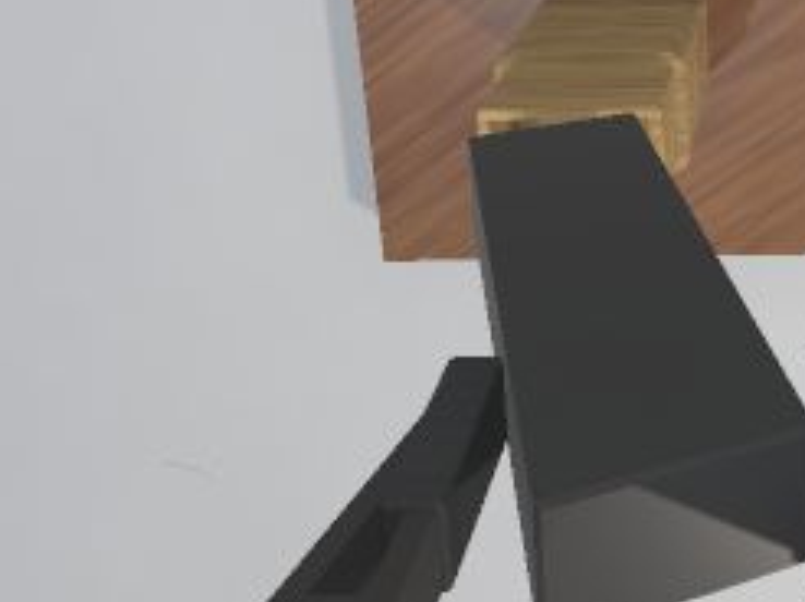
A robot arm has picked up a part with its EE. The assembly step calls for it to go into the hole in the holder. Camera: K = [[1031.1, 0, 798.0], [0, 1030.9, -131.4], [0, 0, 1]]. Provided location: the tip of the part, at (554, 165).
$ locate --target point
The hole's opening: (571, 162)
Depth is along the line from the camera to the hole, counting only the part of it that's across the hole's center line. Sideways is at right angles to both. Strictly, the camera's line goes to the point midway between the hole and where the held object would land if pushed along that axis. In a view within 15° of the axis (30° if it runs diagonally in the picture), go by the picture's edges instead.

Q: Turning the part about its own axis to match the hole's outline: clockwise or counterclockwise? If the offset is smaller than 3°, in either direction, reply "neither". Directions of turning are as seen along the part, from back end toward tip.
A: neither
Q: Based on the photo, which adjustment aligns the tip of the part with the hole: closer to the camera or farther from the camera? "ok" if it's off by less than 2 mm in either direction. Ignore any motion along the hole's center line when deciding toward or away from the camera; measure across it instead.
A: Farther
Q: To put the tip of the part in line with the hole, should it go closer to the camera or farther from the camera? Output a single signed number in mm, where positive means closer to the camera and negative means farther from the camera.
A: -4.9
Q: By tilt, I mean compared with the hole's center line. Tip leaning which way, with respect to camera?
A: Away from the camera.
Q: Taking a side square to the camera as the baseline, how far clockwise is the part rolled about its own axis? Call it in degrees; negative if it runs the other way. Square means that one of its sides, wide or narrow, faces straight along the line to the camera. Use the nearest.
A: 14.6
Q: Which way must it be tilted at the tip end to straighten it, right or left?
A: right
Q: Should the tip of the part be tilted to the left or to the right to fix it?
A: The tip should be tilted to the right.
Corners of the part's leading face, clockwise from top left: (472, 138), (629, 114), (631, 190), (477, 218)
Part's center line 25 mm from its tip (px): (584, 250)
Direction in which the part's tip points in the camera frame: [-0.36, -0.16, 0.92]
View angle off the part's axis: 25.9°
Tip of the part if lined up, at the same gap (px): (555, 198)
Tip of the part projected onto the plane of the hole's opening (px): (570, 131)
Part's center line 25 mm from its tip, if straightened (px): (506, 266)
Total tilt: 21.6°
